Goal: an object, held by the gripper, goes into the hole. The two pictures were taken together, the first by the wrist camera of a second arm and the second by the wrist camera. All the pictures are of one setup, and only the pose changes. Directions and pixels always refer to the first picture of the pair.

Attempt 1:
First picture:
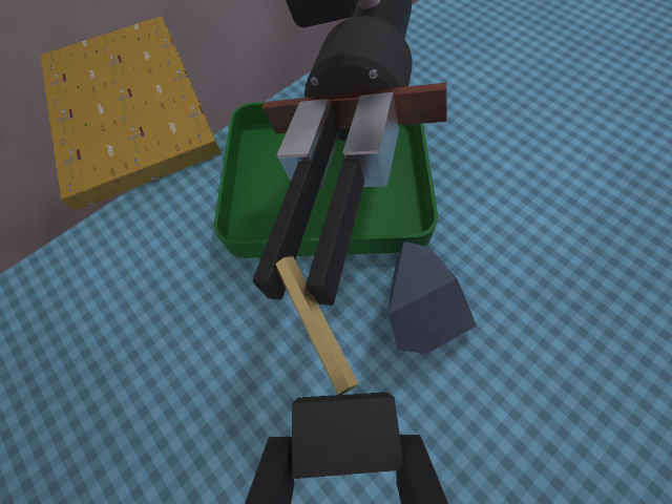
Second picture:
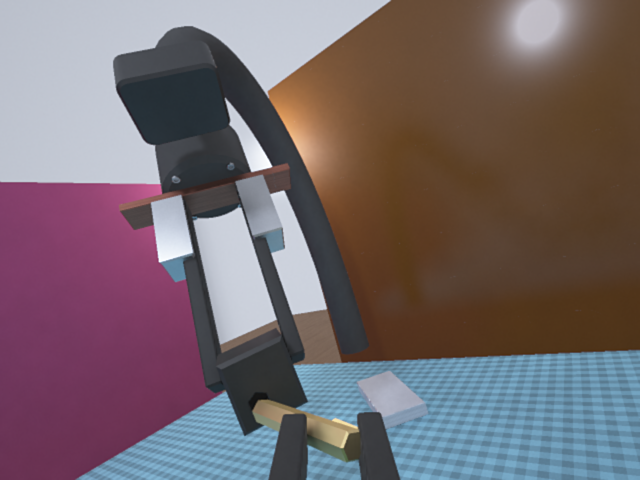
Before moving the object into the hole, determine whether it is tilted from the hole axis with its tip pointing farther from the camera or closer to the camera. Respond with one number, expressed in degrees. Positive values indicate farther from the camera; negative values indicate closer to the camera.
3
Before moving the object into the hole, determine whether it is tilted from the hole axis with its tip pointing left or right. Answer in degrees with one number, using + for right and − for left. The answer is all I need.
23
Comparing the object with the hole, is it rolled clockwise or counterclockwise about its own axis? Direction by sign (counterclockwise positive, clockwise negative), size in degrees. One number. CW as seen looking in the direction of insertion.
1
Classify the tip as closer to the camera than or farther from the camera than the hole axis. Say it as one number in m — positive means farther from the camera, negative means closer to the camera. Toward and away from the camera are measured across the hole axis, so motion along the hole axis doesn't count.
0.0015
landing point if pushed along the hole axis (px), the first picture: (349, 403)

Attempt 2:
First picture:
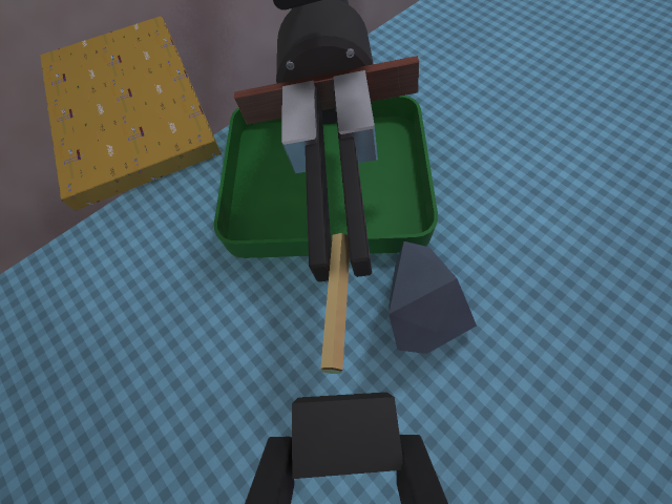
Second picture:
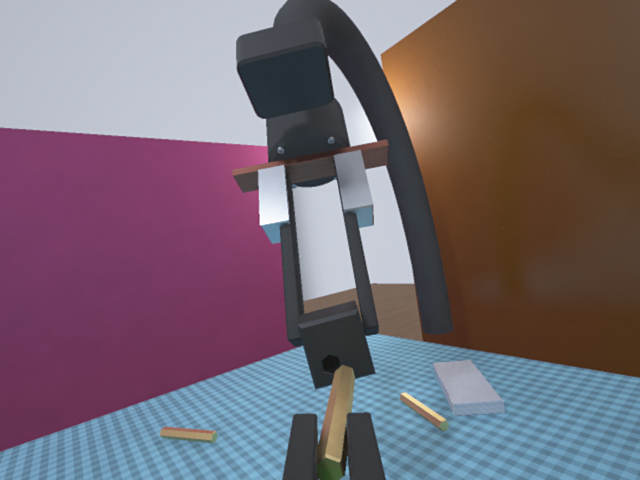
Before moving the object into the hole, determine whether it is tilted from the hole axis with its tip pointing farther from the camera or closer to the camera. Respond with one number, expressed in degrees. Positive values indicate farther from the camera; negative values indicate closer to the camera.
-1
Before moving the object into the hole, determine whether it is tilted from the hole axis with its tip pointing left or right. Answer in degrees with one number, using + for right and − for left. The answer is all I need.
-8
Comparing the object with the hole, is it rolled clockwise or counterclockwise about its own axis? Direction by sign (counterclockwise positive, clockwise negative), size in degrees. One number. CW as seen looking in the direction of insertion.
-1
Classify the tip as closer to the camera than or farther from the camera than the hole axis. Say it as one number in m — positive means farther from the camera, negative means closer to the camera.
0.0009
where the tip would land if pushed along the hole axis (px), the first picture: (333, 404)

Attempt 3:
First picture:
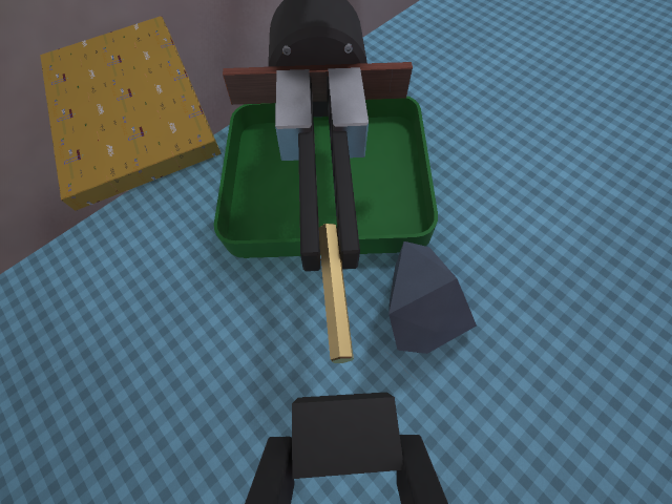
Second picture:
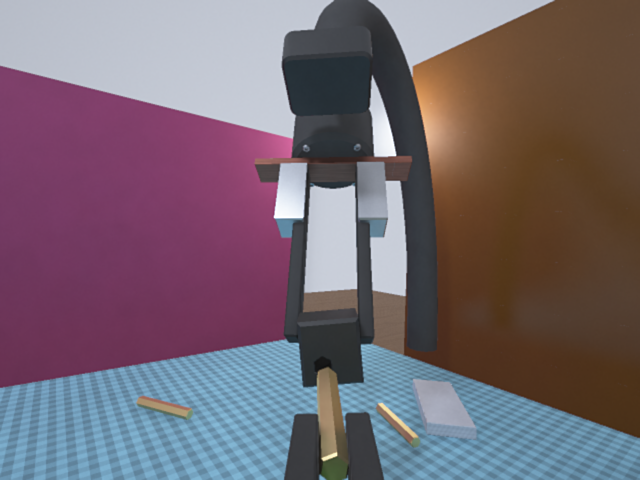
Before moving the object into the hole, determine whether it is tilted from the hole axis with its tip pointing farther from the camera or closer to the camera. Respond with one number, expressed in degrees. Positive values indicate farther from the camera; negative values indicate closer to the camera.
0
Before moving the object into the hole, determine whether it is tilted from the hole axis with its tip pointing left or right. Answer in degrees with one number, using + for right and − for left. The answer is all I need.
2
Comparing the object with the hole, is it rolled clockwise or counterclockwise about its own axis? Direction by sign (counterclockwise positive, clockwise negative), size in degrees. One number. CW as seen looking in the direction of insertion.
-14
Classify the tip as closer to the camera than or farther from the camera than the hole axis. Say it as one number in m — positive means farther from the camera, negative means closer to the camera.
-0.0015
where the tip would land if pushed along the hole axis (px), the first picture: (345, 402)

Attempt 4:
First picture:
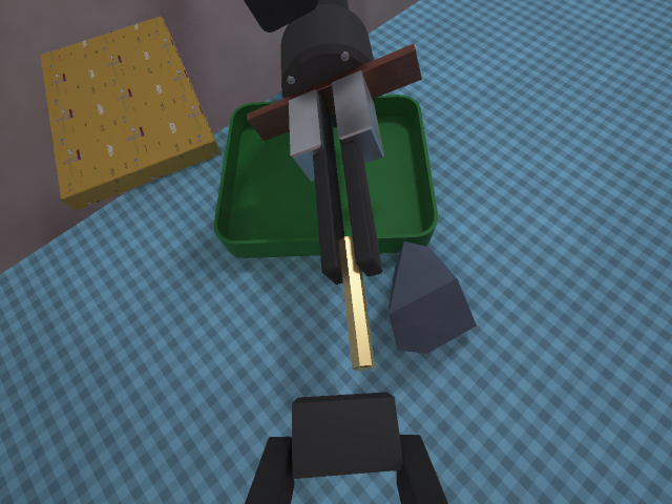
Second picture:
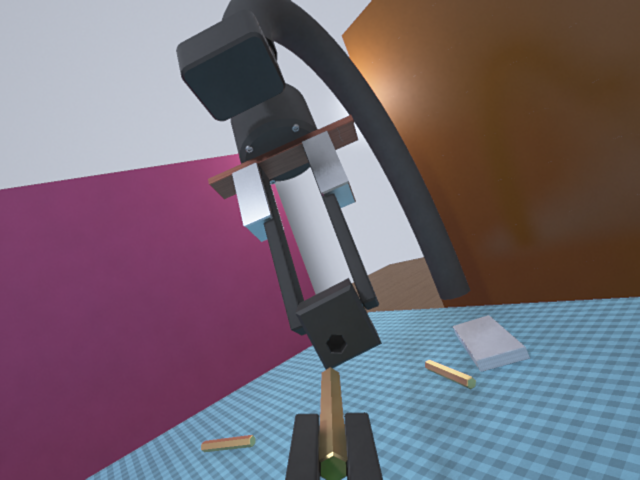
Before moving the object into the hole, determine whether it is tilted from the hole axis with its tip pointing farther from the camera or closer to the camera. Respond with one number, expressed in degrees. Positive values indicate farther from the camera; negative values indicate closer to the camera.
1
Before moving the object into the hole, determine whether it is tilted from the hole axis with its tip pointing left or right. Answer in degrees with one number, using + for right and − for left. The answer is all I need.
1
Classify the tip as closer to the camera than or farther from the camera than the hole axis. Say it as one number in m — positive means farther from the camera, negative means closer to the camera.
0.0089
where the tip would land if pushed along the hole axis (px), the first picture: (367, 404)
